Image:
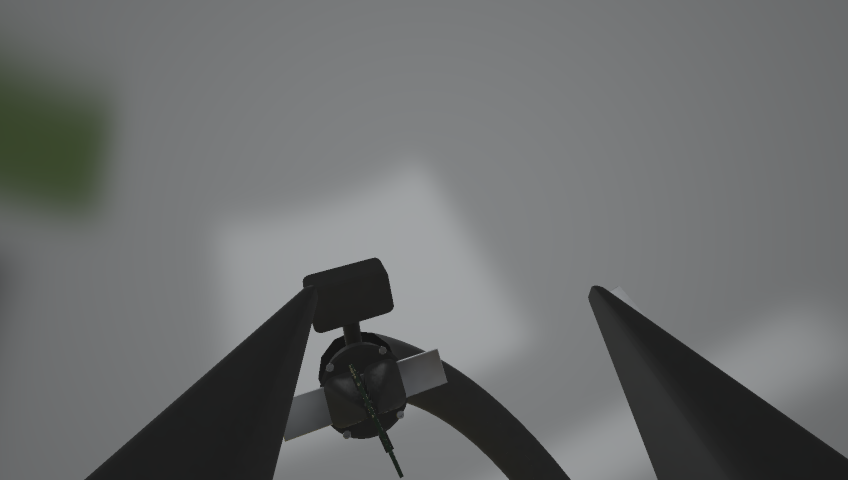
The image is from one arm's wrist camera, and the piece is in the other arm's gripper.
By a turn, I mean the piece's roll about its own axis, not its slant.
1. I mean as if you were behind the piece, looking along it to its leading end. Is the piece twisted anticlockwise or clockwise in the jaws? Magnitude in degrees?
9.9° clockwise
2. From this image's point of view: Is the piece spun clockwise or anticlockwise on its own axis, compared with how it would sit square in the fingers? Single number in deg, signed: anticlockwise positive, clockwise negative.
9.9
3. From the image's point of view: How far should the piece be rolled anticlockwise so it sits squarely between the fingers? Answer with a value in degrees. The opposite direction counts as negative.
-9.9
